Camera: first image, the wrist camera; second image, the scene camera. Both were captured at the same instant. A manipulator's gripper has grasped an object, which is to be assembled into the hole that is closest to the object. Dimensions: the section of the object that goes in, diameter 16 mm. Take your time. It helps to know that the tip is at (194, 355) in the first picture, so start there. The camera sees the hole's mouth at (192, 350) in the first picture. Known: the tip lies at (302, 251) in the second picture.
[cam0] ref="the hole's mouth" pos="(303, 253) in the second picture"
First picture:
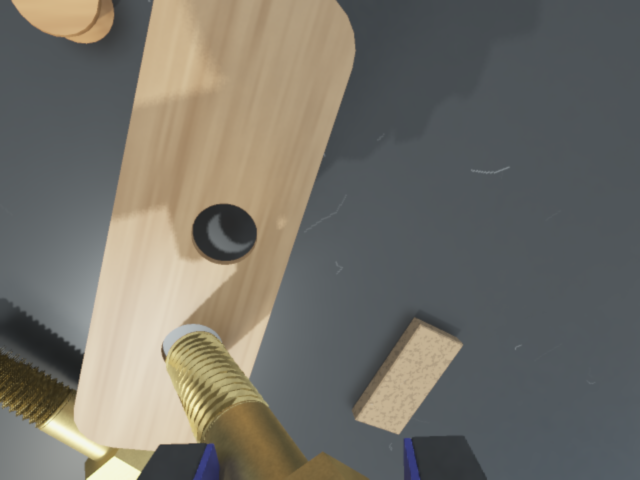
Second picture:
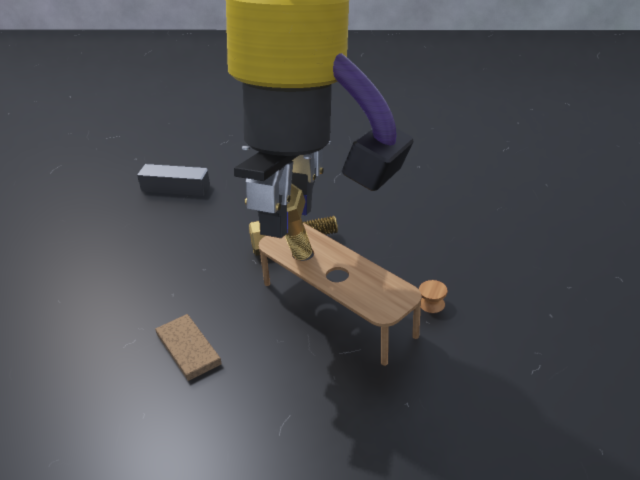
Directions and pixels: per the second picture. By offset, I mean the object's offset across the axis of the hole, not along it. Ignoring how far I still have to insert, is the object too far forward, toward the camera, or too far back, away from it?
It's too far forward.

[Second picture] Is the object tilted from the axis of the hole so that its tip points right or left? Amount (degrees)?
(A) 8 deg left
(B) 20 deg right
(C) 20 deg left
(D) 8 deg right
D

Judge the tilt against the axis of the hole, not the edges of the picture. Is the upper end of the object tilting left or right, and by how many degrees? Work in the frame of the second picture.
Left, 8 degrees

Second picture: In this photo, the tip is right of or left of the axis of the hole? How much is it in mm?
Left, 0.4 mm

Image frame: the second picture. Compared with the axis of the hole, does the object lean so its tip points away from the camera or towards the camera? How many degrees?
Away, 20 deg
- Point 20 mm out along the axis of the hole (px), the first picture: (182, 398)
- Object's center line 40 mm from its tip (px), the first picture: (248, 450)
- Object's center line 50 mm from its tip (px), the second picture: (288, 215)
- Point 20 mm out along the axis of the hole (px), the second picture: (301, 232)
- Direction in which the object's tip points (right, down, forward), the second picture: [0.17, 0.50, 0.85]
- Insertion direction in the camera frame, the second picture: [0.05, 0.78, 0.63]
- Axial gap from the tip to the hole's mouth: 2.8 mm
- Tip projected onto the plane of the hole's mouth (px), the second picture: (302, 254)
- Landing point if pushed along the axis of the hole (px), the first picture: (195, 349)
